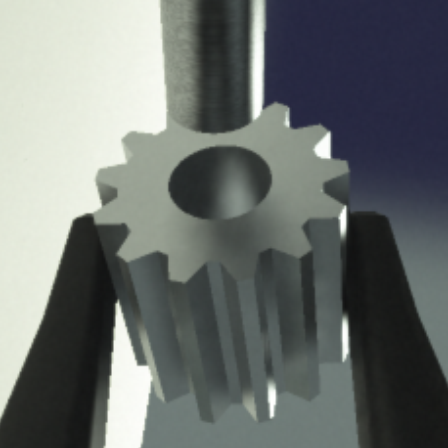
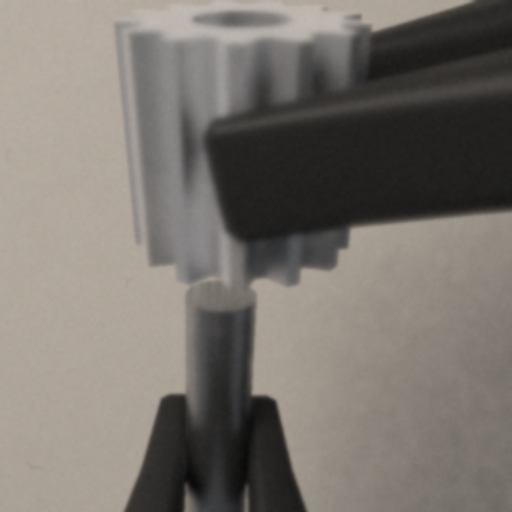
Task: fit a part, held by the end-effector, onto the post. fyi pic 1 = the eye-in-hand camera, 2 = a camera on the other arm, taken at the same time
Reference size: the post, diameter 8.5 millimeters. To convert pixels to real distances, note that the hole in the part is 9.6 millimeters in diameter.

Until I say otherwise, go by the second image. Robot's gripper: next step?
Swing the part's rear end 5° away from the viewer, pivoting on its leading end. Move the part 2.2 mm to the left. Then guide it straight on.
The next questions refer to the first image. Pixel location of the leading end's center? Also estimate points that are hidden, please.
[220, 181]
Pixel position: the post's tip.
[214, 102]
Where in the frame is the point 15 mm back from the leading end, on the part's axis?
[235, 283]
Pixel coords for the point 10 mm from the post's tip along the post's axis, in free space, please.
[216, 184]
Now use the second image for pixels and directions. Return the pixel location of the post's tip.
[221, 295]
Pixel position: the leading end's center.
[242, 237]
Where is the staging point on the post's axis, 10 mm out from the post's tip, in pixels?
[222, 213]
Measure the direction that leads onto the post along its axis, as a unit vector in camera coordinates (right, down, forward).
[-0.03, 0.87, 0.48]
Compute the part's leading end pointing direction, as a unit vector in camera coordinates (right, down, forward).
[0.00, 0.83, 0.56]
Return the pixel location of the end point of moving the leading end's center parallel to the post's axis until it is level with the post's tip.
[240, 297]
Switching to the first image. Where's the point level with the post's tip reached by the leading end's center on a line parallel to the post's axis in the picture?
[219, 118]
